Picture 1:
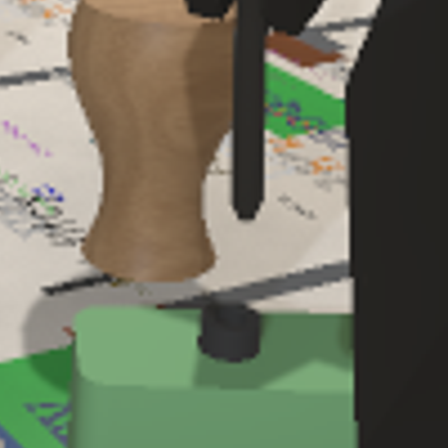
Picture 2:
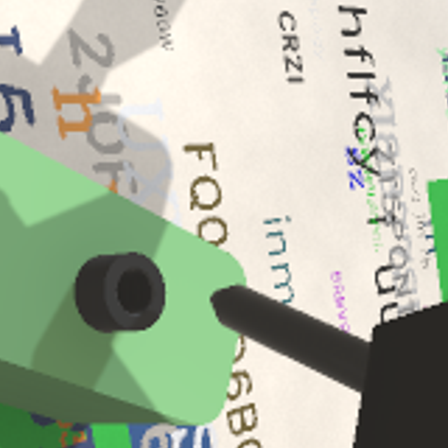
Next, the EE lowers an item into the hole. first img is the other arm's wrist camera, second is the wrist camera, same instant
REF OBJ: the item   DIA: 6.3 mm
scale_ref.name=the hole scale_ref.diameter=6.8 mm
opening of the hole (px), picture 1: (231, 316)
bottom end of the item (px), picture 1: (246, 221)
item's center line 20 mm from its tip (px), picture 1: (248, 116)
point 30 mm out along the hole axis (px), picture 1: (244, 173)
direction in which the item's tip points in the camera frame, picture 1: [-0.02, 1.00, 0.02]
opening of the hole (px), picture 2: (136, 291)
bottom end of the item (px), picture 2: (217, 298)
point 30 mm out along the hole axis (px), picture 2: (287, 280)
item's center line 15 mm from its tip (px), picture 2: (287, 331)
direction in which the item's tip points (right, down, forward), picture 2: [-0.75, -0.32, 0.58]
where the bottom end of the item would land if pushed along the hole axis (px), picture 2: (124, 304)
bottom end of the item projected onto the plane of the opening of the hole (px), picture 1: (237, 310)
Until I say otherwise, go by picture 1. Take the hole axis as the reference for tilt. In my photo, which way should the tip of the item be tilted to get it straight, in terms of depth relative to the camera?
Away from the camera
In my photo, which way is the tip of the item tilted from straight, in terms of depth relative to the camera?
Toward the camera
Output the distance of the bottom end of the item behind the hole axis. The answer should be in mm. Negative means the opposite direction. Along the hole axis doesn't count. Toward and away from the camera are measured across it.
2.8
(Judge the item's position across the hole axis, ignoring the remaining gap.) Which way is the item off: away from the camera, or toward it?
away
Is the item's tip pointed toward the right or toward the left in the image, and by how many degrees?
Toward the right, 3.9°
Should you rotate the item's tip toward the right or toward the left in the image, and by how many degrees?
Toward the left, 3.9°
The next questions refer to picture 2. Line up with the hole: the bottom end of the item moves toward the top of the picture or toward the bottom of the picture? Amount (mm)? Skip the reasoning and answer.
1.8 mm up
